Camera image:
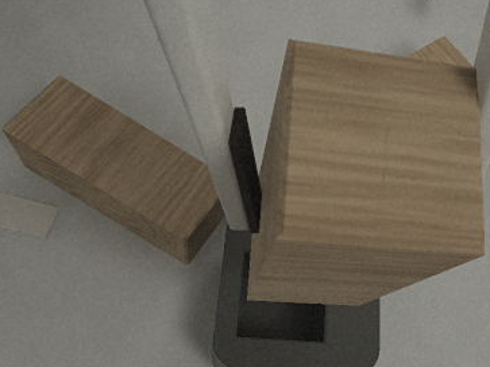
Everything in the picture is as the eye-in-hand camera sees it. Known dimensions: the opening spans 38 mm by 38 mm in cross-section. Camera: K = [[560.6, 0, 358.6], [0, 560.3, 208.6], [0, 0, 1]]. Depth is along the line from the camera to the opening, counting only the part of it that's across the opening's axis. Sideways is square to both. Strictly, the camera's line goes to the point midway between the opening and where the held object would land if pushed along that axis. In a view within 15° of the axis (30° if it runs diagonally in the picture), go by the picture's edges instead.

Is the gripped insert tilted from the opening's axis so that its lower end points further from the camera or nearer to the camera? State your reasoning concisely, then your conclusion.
If it were straight, the gripped insert would be seen about 22° from end-on
It's seen about 14° from end-on
Its top leans 22 - 14 = 8° nearer to the camera, so its lower end points further from the camera
Answer: Further
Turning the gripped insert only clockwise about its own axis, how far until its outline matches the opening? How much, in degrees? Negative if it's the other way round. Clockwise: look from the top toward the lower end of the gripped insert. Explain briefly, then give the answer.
Across its lower end, its midline runs from [254, 244] to [356, 252]
Matched to the opening, that would run from [254, 243] to [356, 253]
So it's rolled about 1° anticlockwise
Answer: +1
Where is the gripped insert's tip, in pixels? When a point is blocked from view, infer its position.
[306, 248]
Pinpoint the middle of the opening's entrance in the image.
[284, 296]
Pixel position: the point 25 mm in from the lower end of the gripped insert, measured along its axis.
[318, 232]
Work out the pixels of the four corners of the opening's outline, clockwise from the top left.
[244, 251], [327, 259], [324, 341], [236, 336]
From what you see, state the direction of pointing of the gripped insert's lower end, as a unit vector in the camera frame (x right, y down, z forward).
[-0.24, 0.26, 0.94]
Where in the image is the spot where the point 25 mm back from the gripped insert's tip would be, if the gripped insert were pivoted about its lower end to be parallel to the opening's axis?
[319, 221]
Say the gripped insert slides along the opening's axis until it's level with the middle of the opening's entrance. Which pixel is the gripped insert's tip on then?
[283, 296]
